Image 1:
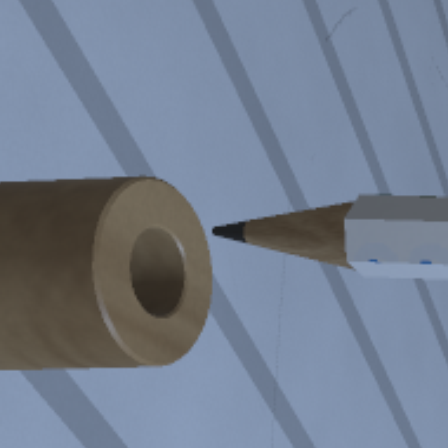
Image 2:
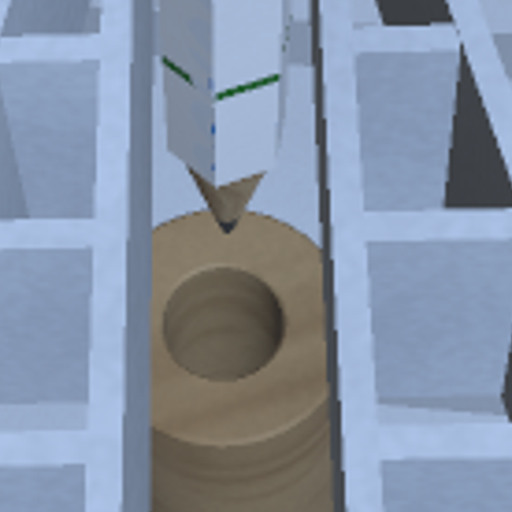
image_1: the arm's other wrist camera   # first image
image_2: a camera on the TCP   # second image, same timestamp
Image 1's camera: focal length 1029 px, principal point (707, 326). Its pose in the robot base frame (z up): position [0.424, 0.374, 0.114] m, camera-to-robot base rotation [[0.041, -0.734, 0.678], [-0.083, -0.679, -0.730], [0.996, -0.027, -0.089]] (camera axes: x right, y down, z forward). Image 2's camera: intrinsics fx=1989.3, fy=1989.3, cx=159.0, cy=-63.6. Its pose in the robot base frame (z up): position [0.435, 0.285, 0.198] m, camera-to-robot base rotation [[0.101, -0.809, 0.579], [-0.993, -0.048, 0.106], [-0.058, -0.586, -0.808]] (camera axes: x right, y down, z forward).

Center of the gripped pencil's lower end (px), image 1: (214, 231)
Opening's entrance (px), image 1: (160, 271)
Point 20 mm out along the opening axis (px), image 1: (325, 266)
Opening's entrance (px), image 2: (222, 320)
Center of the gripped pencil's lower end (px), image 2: (227, 228)
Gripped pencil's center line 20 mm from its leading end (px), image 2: (226, 122)
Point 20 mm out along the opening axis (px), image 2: (214, 210)
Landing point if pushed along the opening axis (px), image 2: (228, 249)
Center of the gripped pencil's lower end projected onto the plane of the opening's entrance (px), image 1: (182, 232)

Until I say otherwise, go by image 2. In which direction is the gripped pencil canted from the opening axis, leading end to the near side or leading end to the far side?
Far side

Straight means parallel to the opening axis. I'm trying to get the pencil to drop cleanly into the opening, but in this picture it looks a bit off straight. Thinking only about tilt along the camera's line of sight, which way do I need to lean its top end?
Away from the camera

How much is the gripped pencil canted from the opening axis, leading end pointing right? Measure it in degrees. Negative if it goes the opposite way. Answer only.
-1

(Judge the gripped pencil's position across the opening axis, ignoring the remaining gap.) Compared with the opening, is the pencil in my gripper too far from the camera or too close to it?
It's too far from the camera.
